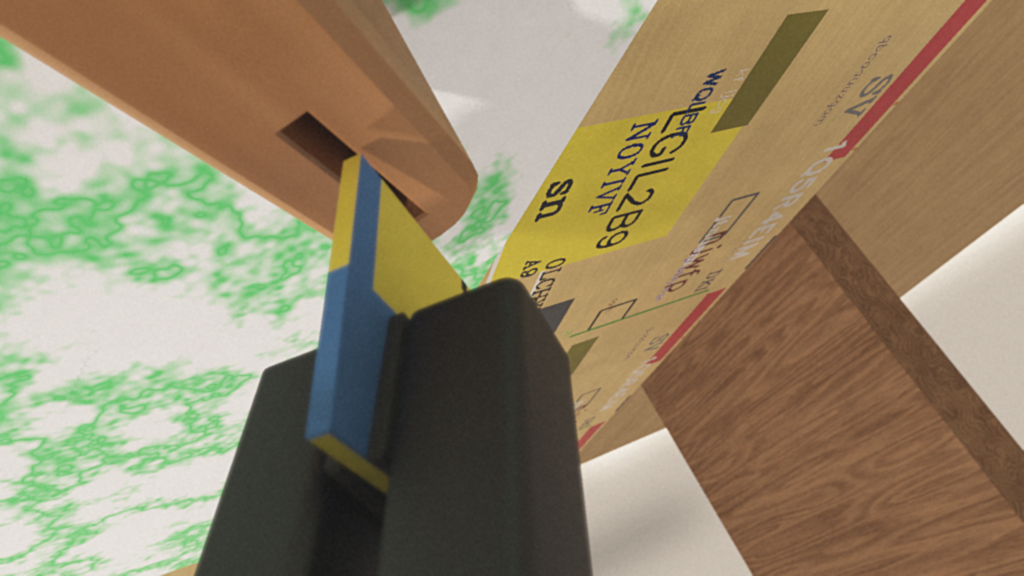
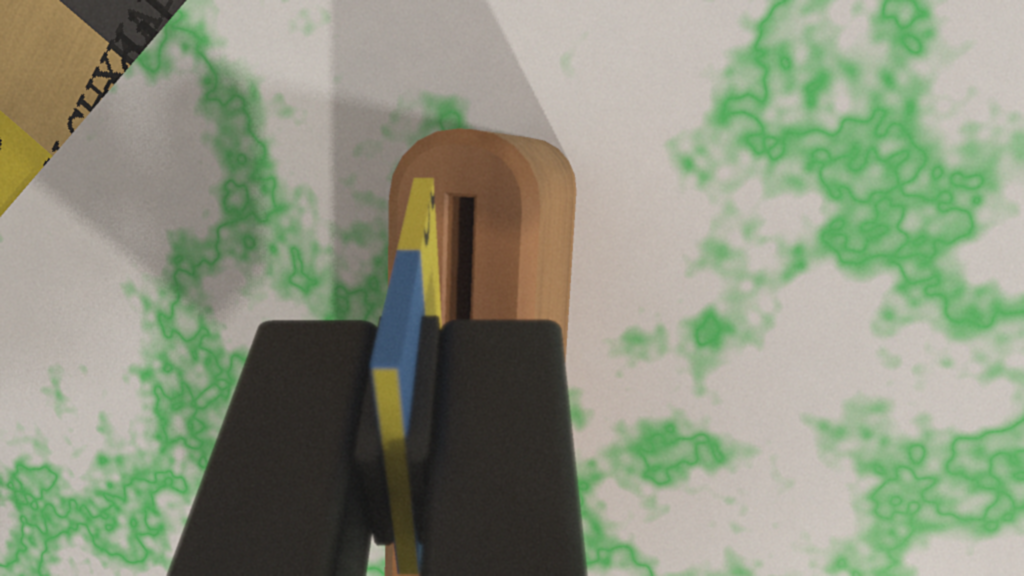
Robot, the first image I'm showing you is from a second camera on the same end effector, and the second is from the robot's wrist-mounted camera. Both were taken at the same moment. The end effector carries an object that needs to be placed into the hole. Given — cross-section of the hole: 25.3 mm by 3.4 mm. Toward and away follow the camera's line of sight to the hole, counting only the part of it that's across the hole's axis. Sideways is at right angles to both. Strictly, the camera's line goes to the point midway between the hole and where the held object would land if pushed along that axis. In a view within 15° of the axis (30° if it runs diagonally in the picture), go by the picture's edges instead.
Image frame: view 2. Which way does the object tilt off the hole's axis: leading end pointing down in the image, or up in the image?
Up
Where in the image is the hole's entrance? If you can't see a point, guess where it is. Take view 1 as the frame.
[363, 179]
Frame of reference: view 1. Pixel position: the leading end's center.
[414, 232]
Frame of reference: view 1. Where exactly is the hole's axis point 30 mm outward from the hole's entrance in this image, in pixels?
[473, 417]
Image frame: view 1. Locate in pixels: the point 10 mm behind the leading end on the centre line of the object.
[412, 298]
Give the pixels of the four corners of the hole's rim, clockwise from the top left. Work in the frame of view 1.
[280, 133], [308, 113], [425, 214], [403, 228]
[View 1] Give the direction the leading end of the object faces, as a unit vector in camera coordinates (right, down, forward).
[-0.07, -0.74, 0.67]
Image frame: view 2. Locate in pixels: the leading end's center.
[429, 271]
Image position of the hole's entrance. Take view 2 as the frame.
[457, 295]
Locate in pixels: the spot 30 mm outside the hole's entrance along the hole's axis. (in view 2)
[361, 362]
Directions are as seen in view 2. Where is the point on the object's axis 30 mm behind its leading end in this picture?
[401, 464]
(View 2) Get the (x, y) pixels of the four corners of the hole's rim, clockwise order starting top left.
[447, 195], [473, 197], [467, 391], [442, 388]
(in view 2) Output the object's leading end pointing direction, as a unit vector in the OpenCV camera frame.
[-0.01, -0.55, 0.84]
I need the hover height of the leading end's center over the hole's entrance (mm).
6.7 mm
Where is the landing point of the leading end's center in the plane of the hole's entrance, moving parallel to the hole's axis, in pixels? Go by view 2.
[446, 262]
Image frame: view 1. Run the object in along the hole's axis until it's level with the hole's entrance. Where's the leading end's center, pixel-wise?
[393, 187]
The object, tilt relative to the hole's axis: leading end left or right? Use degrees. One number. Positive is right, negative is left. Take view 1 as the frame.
19
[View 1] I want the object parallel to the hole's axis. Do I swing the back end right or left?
Right
